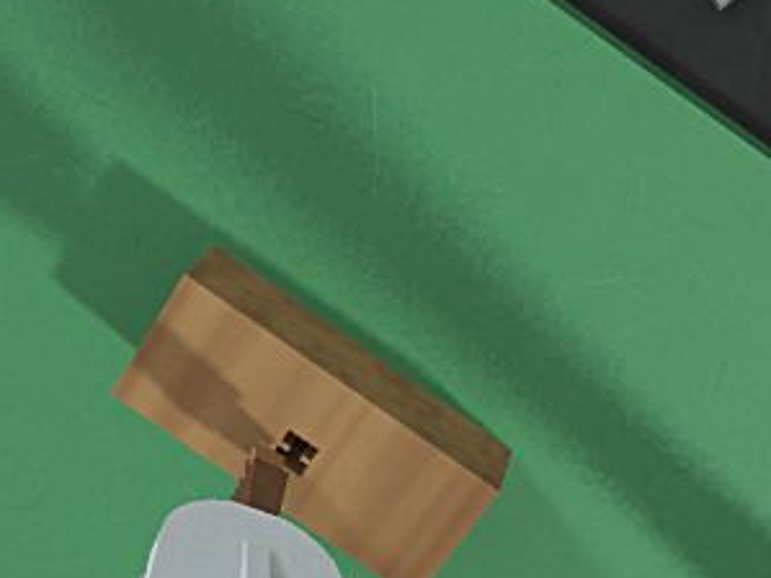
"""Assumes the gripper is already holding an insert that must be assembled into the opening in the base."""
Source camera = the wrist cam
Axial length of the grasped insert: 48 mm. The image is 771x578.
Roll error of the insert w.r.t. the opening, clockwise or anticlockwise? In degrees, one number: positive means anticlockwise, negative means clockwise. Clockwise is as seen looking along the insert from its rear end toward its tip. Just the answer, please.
+3

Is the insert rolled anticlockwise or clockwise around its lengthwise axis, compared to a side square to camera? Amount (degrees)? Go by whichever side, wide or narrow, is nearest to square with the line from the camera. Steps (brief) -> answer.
Across its tip, its midline runs from x=249, y=454 to x=277, y=468
Square to the camera, that would run from x=247, y=458 to x=279, y=464
So it's rolled about 19° clockwise
=> Clockwise, 19°

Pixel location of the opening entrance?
x=294, y=453

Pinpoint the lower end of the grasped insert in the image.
x=263, y=461

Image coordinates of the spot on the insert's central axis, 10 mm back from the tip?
x=257, y=494

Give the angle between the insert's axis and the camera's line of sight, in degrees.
28°

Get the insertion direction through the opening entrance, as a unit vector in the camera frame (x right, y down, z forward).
[0.18, -0.36, 0.91]

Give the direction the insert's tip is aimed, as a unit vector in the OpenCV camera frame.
[0.00, -0.44, 0.90]

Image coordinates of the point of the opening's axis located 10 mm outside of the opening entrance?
x=276, y=480

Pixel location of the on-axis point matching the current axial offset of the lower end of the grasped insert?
x=290, y=460

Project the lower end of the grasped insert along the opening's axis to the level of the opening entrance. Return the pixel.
x=268, y=454
